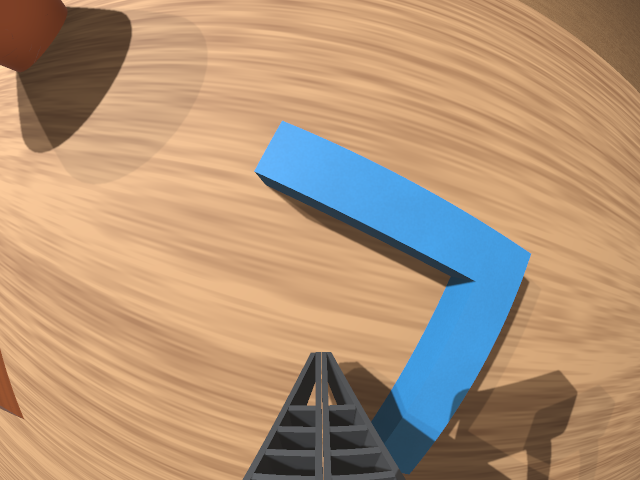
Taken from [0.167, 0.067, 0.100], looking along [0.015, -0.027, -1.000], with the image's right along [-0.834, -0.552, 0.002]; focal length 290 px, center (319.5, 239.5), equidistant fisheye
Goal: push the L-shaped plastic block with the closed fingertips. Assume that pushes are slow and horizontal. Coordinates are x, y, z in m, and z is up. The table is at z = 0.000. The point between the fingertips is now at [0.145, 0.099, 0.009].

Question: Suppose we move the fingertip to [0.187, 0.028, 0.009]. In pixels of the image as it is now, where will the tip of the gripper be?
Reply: [334, 118]

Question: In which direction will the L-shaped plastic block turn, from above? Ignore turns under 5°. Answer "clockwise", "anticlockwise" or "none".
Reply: clockwise
